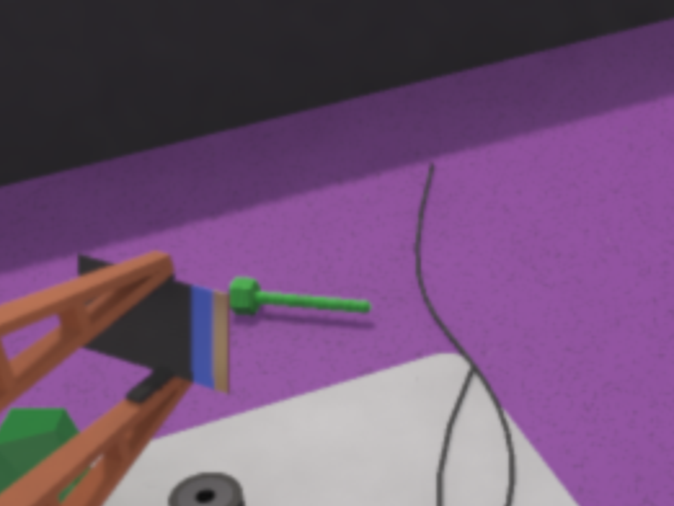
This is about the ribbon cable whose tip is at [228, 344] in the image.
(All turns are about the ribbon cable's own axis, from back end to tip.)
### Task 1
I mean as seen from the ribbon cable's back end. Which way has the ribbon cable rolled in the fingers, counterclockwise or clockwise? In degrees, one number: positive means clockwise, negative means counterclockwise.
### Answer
-17
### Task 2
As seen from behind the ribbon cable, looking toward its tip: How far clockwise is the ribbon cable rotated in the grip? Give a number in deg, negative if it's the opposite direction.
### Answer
-17
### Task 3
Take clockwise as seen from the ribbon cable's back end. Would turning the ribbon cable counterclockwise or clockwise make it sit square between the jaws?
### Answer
Clockwise
